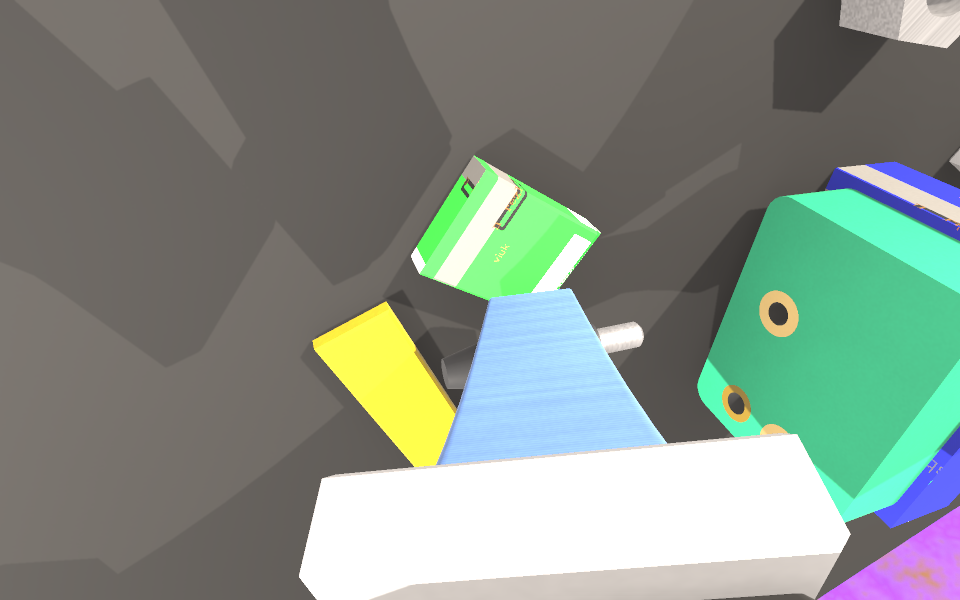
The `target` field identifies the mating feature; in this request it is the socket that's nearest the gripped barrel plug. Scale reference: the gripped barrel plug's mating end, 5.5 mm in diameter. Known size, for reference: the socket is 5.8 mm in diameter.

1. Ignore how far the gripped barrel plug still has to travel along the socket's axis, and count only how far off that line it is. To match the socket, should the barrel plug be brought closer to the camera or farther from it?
Farther
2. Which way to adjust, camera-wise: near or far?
Far.
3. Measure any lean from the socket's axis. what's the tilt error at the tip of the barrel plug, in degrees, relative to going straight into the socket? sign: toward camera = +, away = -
+5°
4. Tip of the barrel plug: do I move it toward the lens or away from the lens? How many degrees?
Away from the lens, 5°
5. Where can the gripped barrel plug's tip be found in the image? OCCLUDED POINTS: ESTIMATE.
(638, 333)
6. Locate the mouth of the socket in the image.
(778, 313)
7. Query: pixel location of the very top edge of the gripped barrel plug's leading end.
(636, 324)
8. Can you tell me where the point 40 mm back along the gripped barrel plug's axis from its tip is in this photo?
(458, 370)
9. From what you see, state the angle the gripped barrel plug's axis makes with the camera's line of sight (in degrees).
62 degrees
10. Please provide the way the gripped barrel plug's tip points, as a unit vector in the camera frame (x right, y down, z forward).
[0.96, -0.17, 0.23]
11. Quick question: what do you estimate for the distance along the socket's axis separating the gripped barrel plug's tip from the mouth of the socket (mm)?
42.0 mm
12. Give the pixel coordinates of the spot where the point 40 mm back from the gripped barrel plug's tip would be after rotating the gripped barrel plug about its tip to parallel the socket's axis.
(462, 368)
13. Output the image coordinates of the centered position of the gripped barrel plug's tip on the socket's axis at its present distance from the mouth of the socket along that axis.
(631, 344)
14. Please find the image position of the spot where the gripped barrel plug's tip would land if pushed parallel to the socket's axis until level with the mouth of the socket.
(789, 303)
